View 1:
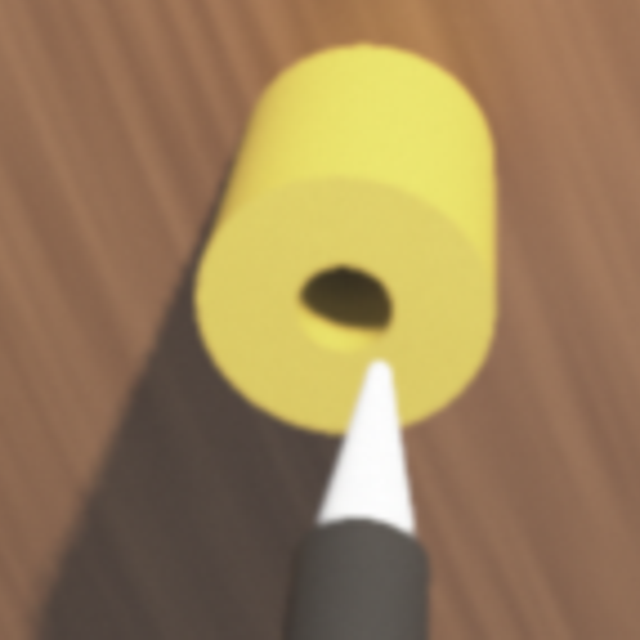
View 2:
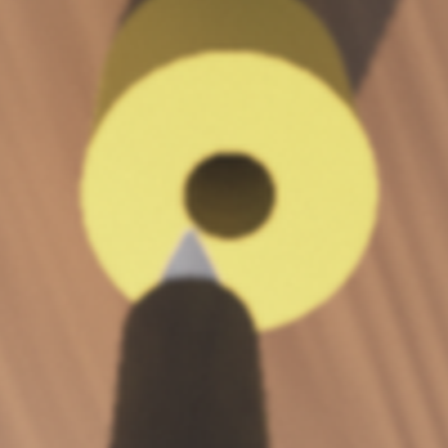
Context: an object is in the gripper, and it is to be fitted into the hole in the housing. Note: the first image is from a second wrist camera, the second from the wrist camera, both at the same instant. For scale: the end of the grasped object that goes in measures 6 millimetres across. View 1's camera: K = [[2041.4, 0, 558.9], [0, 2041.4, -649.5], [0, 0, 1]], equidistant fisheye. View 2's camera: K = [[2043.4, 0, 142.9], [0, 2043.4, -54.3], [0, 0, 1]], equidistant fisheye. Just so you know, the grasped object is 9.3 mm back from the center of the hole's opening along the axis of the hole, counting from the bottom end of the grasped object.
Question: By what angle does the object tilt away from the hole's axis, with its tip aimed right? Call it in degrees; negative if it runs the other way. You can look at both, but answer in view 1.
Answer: -1
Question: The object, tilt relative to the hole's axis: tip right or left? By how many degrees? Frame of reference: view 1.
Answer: left, 1°
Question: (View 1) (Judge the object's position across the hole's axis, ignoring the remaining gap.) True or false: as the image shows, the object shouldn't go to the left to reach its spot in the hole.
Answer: False
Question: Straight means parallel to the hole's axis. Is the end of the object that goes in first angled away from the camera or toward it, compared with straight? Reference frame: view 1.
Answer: toward
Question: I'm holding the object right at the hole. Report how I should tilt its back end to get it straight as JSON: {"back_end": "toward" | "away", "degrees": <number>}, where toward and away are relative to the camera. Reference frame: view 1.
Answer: {"back_end": "toward", "degrees": 3}
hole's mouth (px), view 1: (345, 308)
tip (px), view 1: (378, 371)
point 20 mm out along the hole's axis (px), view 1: (323, 450)
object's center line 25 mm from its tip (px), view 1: (358, 602)
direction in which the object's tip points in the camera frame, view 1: [-0.03, -0.05, 1.00]
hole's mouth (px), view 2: (229, 195)
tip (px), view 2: (189, 237)
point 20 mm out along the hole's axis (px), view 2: (236, 295)
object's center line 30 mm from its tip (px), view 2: (189, 390)
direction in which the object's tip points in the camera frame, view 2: [0.02, -0.12, 0.99]
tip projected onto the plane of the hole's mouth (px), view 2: (189, 195)
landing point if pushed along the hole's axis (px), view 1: (385, 309)
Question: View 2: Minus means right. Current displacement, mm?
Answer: 2.8 mm
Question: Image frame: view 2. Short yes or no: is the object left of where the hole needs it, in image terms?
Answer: Yes
